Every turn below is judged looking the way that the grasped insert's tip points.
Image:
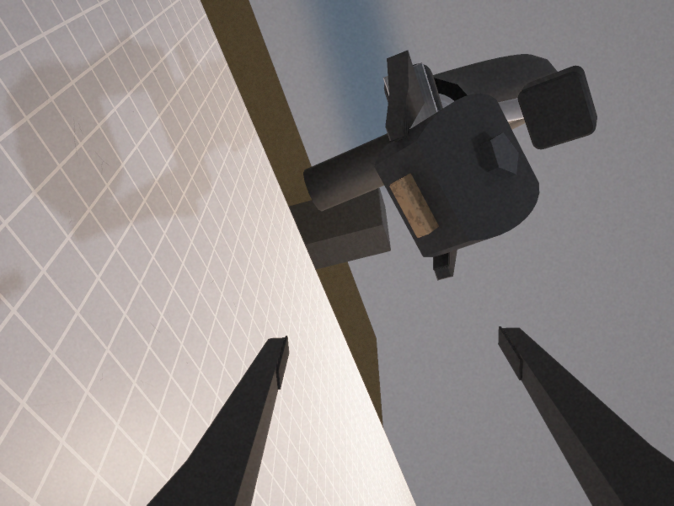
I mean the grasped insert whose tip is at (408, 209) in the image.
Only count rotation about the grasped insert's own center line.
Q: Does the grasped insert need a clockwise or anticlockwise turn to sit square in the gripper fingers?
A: anticlockwise
